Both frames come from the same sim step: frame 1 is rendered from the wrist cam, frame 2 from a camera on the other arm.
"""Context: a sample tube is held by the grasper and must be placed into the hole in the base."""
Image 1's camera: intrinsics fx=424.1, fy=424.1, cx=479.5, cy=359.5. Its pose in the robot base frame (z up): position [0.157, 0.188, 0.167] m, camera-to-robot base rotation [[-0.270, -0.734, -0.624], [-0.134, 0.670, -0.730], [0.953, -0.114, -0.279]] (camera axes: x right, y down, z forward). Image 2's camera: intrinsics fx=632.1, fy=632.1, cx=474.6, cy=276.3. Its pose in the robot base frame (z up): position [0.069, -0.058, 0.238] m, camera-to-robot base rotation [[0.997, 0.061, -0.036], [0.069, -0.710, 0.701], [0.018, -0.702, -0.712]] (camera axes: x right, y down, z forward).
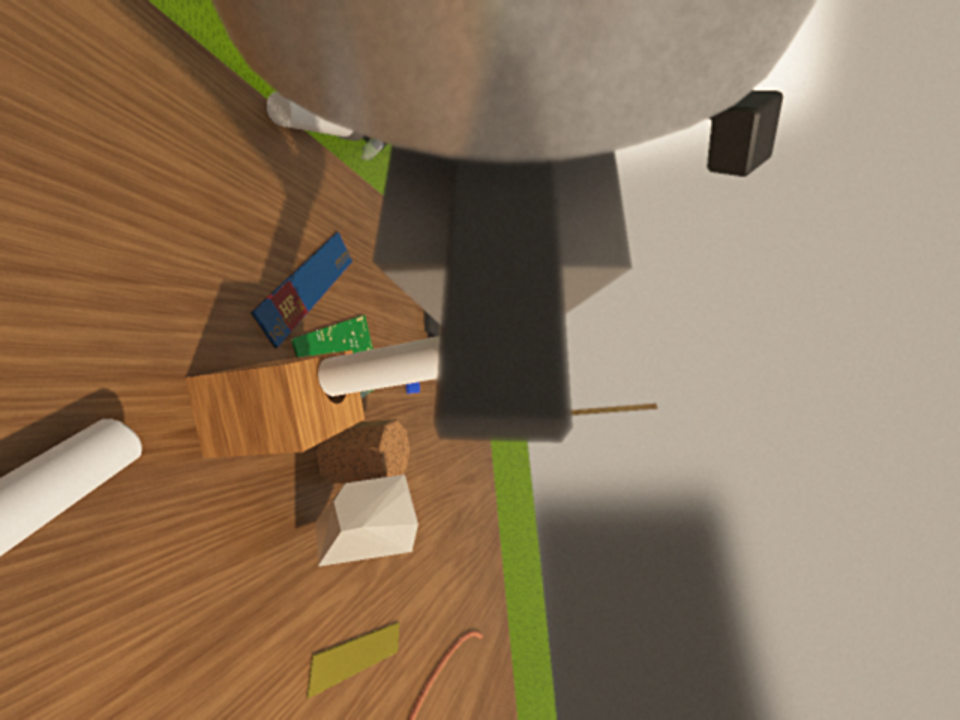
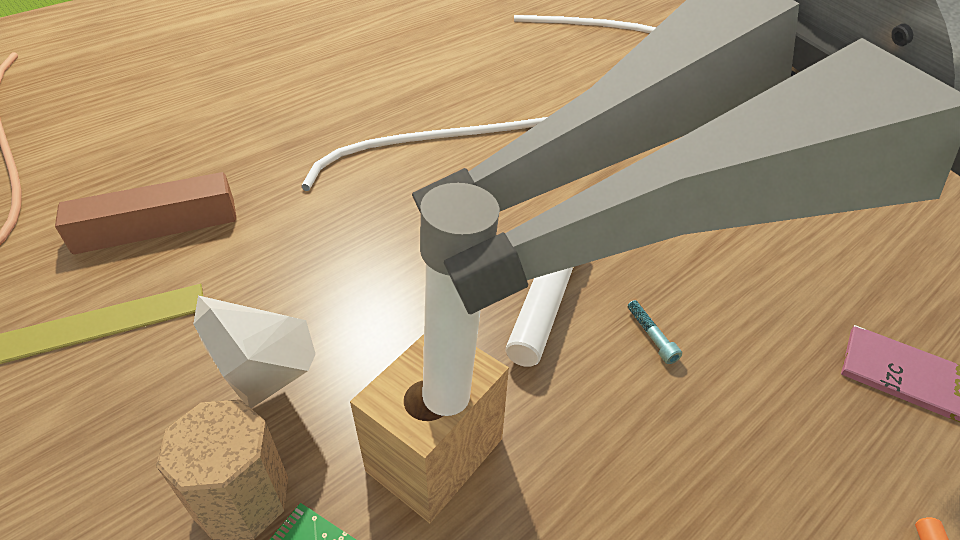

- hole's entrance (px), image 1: [336, 385]
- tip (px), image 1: [329, 377]
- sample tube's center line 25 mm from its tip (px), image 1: [378, 368]
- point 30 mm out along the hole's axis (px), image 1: [396, 378]
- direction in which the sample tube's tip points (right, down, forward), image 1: [-0.94, 0.17, 0.30]
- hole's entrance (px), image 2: [428, 399]
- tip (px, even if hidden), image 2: [446, 396]
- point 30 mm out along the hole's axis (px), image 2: [424, 346]
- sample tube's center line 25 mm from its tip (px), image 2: [449, 353]
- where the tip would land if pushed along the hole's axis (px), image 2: [446, 397]
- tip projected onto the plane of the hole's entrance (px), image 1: [328, 377]
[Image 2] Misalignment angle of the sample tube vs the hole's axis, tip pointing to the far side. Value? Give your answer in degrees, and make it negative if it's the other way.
1
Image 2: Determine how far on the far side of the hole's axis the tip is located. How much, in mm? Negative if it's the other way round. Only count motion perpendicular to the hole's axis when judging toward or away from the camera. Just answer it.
0
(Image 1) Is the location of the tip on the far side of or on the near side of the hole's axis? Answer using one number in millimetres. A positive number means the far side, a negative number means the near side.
-5
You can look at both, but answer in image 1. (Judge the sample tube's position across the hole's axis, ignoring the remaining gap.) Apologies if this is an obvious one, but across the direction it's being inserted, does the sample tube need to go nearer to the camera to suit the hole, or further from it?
further
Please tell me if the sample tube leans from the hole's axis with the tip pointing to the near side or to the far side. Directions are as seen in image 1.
far side
